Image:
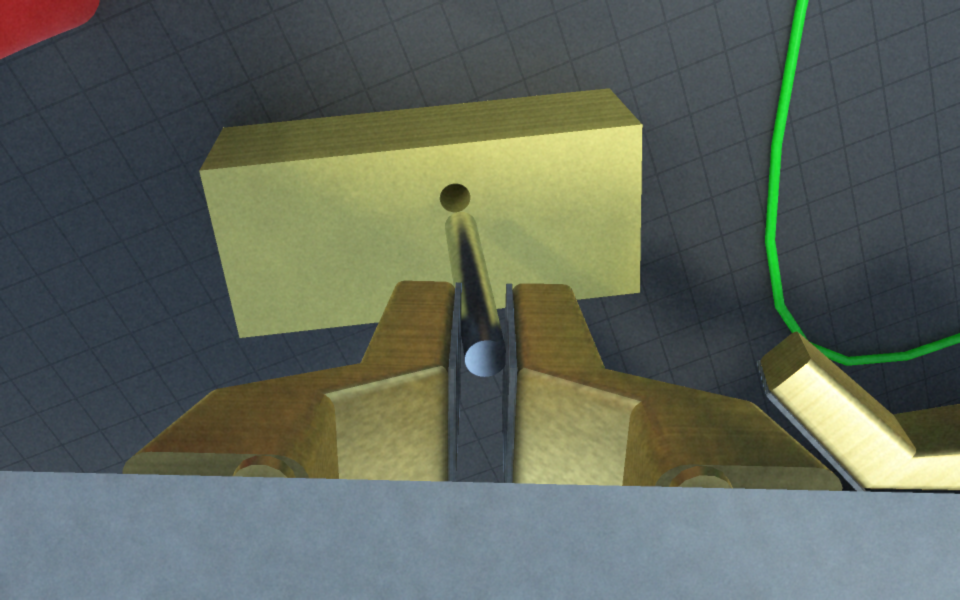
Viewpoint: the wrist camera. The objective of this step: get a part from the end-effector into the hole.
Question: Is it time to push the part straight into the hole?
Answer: Yes. It's lined up and straight, so push it straight in.
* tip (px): (460, 226)
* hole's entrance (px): (455, 198)
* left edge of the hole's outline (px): (439, 201)
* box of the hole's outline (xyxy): [439, 183, 470, 212]
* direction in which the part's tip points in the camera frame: [-0.09, -0.47, 0.88]
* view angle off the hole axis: 22 degrees
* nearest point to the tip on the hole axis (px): (460, 226)
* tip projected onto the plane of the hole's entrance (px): (455, 198)
